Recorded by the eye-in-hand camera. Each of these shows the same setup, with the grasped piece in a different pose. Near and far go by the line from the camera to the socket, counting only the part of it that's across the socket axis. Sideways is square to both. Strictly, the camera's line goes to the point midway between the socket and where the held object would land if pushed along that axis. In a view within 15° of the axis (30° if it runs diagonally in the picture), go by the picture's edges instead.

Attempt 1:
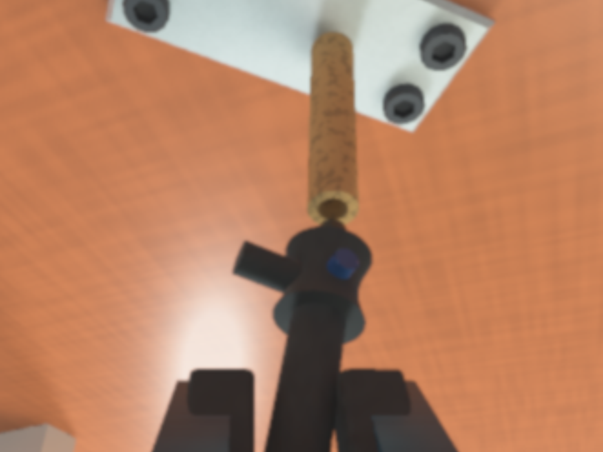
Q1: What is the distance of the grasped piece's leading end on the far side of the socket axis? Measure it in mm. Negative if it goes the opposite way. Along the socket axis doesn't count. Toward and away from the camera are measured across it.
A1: 0

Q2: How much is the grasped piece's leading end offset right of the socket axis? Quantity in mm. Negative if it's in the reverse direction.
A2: 0
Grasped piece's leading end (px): (333, 228)

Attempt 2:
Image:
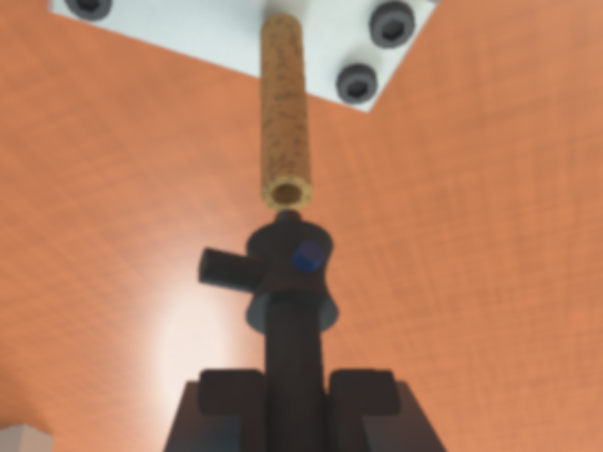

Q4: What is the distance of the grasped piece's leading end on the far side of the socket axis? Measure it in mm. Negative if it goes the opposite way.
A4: 0

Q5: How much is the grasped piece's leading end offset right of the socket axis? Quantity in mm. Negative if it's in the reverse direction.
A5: 0
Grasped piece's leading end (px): (288, 217)

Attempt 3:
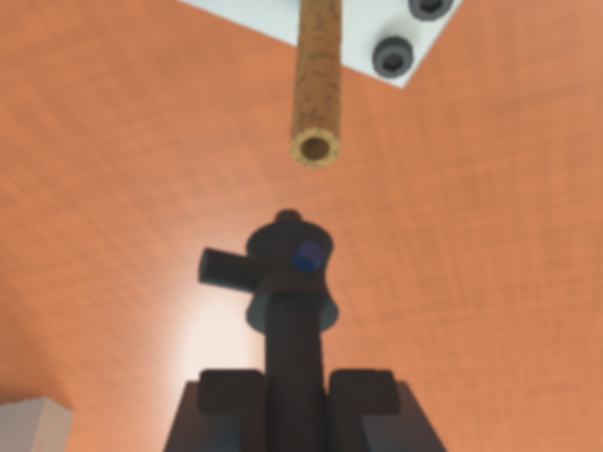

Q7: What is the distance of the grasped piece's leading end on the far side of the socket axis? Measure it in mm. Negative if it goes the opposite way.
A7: 2

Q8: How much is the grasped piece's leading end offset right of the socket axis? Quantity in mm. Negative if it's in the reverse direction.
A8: -3
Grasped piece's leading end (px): (288, 217)

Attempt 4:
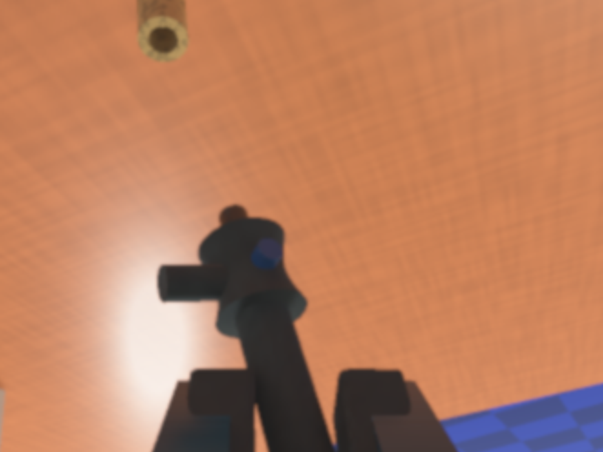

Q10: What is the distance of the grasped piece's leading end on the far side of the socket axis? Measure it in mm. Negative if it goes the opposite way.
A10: 5

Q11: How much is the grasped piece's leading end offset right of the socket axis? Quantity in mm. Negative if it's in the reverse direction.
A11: 7
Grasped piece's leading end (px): (232, 213)

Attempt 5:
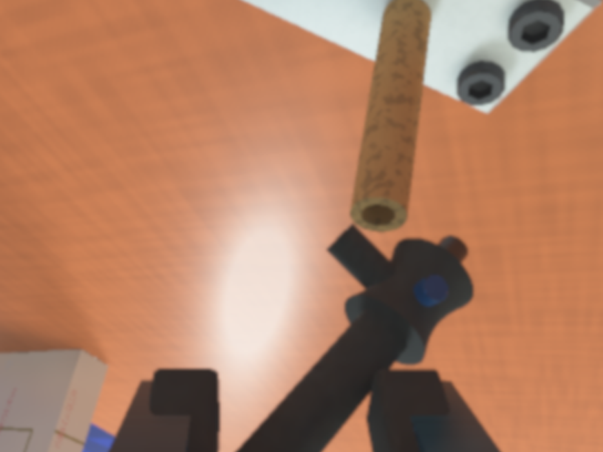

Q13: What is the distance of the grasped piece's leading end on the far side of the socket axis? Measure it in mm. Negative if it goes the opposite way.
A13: 4

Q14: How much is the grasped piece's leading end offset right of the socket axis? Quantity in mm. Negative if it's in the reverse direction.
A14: 9
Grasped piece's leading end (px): (455, 246)

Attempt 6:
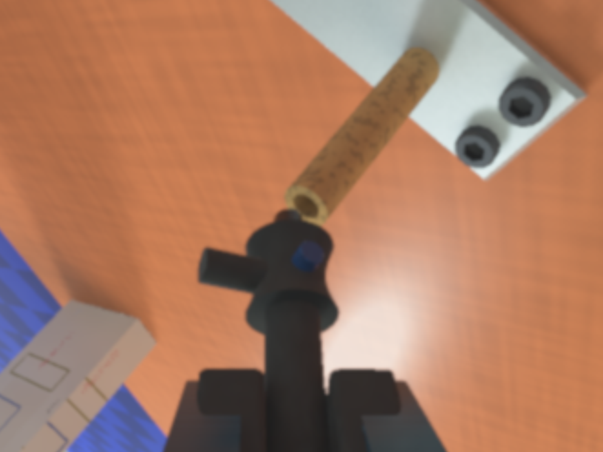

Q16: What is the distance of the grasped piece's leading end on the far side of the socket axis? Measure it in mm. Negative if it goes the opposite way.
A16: -3
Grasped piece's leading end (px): (288, 217)

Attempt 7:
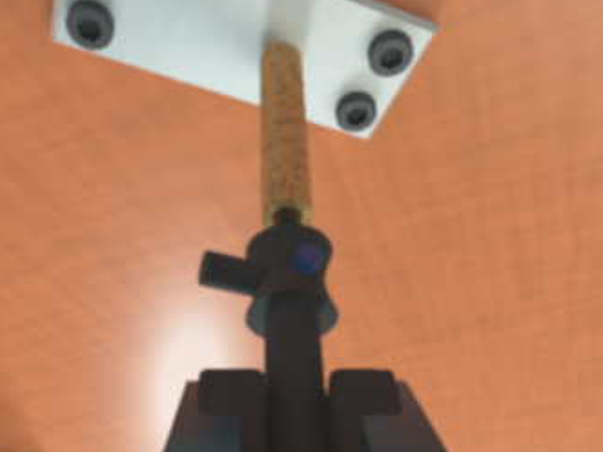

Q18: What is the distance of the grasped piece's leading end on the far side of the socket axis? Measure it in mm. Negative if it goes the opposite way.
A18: 0

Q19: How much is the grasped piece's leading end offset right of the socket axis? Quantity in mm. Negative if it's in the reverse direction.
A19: 0
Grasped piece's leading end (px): (287, 223)

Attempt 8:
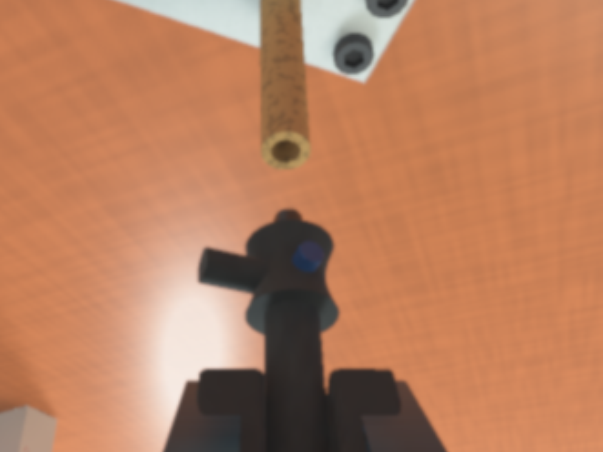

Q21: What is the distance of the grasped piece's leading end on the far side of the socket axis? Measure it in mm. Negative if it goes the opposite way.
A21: 0

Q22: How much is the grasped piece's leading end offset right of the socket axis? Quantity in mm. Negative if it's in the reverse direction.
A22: 0
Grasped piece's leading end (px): (288, 217)
